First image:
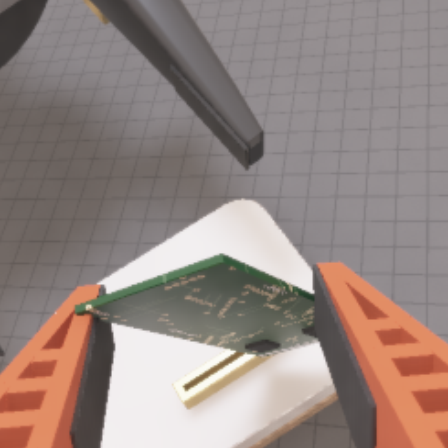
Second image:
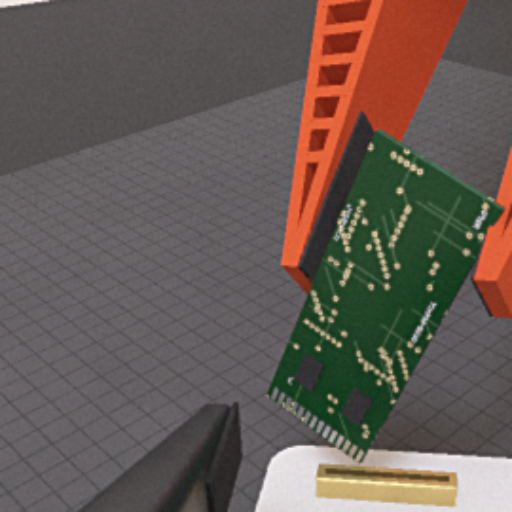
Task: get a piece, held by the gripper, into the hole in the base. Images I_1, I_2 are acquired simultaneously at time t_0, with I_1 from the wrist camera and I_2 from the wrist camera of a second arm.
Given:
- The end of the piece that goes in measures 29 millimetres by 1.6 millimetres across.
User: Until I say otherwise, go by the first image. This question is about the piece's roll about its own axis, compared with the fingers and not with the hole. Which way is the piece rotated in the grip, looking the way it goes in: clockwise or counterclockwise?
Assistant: counterclockwise
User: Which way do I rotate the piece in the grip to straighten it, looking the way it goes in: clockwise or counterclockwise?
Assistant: clockwise
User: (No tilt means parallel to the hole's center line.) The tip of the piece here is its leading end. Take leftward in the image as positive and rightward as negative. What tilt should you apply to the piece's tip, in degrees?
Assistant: 22°
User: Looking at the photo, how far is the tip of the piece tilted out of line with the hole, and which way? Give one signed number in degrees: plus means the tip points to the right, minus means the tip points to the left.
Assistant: 22°
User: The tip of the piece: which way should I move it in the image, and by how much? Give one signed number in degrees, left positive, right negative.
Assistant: 22°
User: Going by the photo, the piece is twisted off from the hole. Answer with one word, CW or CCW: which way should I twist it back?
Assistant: CCW
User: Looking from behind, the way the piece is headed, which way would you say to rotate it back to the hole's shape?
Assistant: Counterclockwise.
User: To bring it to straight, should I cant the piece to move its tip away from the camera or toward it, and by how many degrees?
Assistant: Tip toward the camera, 5°
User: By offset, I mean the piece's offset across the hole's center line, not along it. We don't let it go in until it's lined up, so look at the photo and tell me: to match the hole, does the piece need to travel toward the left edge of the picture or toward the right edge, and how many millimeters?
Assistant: Toward the left edge, 20.2 mm
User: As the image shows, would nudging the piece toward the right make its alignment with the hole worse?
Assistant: Yes
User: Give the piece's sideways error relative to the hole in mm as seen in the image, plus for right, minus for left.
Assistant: +20.2 mm
